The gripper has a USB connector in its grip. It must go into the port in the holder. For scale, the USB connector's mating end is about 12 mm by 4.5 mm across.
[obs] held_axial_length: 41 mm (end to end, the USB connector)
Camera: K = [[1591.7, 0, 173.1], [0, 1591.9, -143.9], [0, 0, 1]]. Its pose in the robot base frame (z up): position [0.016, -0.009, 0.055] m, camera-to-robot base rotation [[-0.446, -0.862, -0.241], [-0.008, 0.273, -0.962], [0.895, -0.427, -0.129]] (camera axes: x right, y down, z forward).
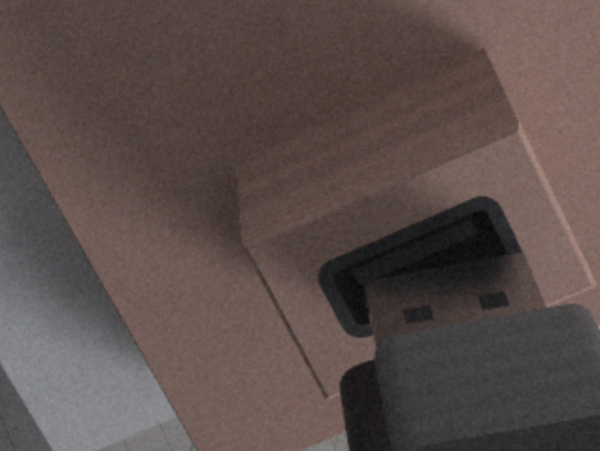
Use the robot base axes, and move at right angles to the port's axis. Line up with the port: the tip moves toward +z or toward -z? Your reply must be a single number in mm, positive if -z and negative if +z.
1.1
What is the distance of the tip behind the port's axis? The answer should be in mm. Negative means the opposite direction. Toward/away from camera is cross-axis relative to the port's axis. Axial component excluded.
1.7
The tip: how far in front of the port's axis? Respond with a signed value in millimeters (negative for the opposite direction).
-1.7
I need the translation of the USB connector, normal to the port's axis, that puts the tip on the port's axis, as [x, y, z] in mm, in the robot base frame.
[2.0, 0.0, -1.1]
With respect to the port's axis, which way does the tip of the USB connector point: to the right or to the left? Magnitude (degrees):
0.1° left
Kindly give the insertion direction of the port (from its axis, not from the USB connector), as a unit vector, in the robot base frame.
[0.00, -1.00, 0.00]
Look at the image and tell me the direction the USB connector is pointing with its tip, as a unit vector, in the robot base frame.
[0.00, -1.00, 0.00]
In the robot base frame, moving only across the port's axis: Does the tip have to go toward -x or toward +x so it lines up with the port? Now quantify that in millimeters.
2.0 mm +x
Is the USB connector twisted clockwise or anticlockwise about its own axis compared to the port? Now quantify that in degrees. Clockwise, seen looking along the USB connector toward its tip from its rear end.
14.5° clockwise
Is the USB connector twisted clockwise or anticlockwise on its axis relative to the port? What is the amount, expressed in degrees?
14.5° clockwise
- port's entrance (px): (420, 268)
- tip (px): (447, 291)
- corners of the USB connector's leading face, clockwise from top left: (361, 279), (524, 249), (533, 303), (372, 332)
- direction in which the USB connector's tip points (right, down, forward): [0.00, -0.28, 0.96]
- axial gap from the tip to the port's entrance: 1.2 mm
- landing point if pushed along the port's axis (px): (445, 283)
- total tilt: 0.3°
